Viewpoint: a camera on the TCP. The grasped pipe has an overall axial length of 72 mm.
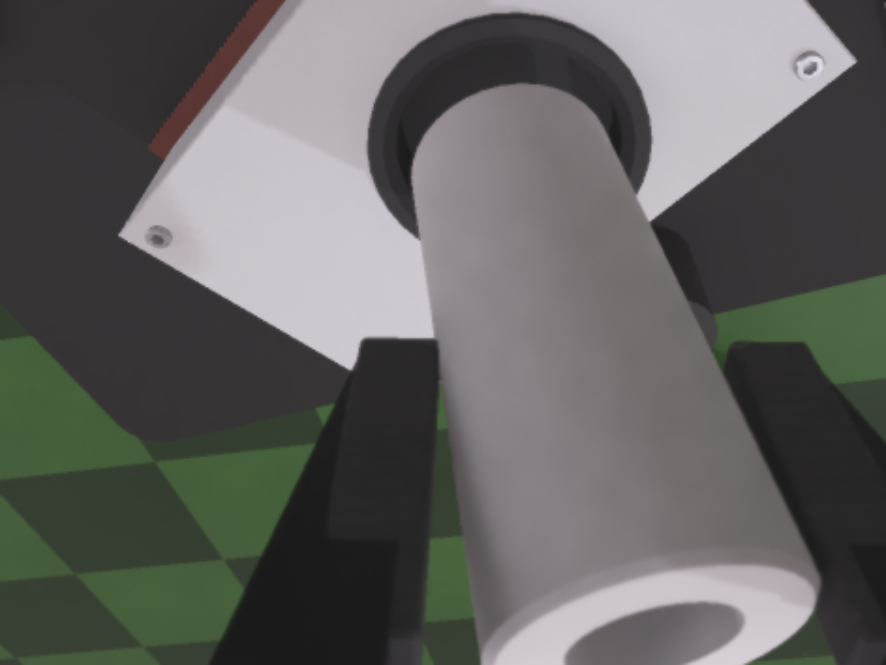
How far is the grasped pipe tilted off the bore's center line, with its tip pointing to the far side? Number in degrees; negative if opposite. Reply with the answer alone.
-5.5

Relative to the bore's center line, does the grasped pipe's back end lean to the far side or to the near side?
far side

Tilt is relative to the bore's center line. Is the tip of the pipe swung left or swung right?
It's swung left.

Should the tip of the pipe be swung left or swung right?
It should be swung right.
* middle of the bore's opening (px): [509, 156]
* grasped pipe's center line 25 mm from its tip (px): [544, 281]
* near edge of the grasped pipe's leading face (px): [507, 85]
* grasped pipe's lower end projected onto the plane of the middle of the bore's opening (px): [510, 158]
